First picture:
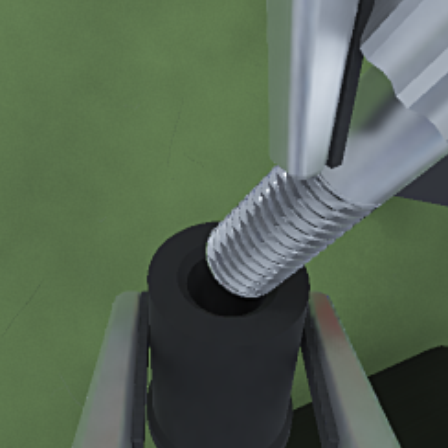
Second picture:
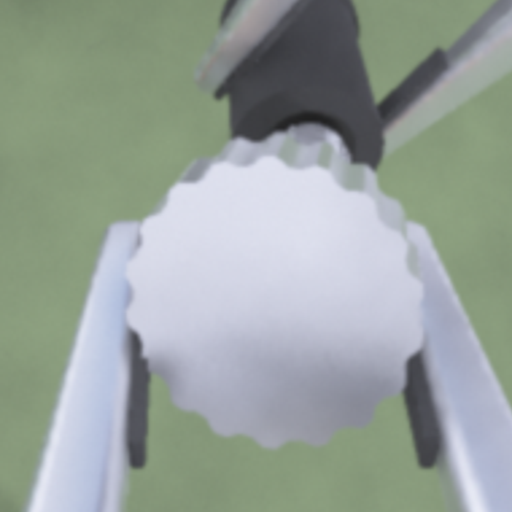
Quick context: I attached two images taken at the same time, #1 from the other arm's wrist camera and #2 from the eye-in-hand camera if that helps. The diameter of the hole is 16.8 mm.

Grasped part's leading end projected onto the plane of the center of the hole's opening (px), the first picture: (238, 286)
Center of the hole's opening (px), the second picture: (307, 148)
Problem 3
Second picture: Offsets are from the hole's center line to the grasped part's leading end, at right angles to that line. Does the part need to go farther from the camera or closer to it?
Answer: Farther from the camera, by 3.1 mm.
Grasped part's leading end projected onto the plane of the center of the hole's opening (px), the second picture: (307, 137)
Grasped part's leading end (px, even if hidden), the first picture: (240, 260)
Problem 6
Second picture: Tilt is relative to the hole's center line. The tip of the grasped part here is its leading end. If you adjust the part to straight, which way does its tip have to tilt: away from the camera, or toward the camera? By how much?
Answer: Toward the camera, 27 degrees
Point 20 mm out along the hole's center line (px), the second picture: (318, 214)
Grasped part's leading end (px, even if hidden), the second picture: (311, 160)
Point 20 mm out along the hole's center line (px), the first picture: (233, 203)
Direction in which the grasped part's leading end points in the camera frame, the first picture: [-0.40, 0.56, 0.73]
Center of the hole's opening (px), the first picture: (228, 276)
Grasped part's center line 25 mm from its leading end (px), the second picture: (301, 195)
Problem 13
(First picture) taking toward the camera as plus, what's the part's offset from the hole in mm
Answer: +2.2 mm
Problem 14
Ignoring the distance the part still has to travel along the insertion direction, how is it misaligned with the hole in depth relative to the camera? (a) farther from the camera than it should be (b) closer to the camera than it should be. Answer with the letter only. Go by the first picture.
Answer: b
